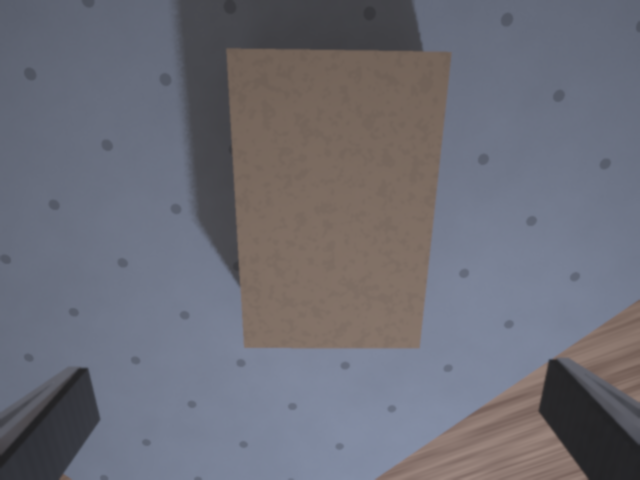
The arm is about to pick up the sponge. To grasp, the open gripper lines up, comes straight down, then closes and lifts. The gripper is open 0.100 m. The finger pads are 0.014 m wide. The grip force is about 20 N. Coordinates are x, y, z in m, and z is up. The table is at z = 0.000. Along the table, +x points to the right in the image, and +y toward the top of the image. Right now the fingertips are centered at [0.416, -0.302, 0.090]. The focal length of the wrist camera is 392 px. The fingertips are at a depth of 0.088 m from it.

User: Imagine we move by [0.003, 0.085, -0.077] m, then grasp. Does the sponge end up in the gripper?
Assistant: No

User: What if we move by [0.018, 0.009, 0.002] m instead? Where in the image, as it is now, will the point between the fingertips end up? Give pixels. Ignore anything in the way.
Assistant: [405, 358]

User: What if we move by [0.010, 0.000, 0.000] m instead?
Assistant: [364, 388]
